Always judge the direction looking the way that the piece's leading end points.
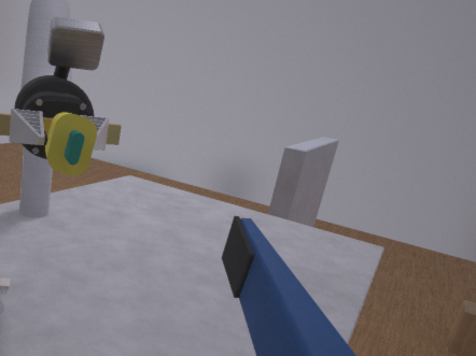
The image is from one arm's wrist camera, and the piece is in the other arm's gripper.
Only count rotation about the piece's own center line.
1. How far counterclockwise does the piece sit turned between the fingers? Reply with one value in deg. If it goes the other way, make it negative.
10
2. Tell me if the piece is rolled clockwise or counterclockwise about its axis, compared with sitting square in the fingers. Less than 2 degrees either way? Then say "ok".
counterclockwise
